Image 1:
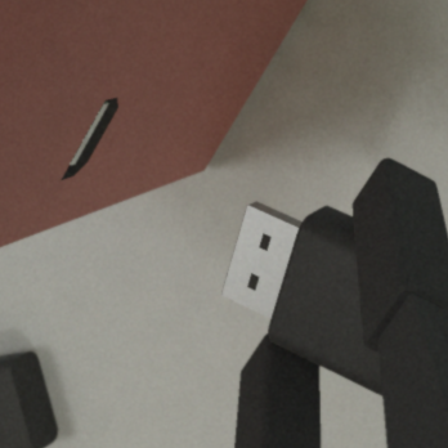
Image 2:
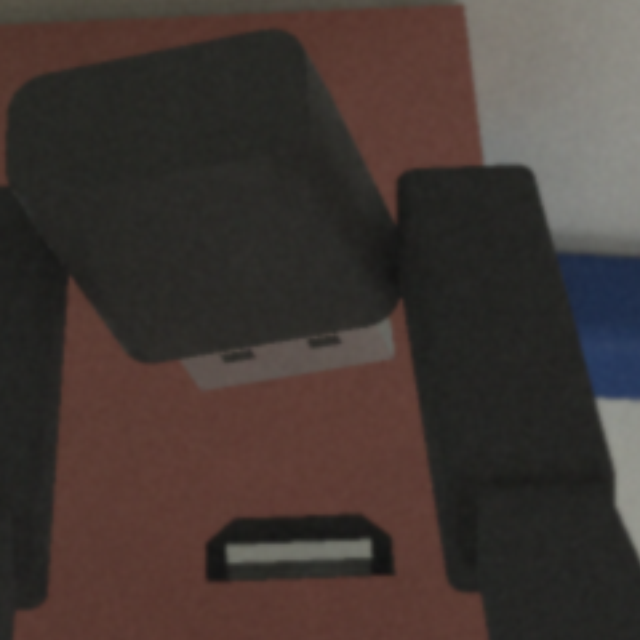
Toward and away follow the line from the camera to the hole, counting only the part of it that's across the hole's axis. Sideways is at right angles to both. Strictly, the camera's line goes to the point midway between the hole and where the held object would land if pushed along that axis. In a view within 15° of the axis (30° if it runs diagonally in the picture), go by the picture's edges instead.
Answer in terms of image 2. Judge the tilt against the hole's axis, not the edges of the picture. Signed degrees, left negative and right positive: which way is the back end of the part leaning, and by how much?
-16°
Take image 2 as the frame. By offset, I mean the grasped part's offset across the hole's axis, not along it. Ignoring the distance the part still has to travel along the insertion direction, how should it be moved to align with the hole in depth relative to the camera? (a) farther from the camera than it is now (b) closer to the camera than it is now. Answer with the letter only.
b
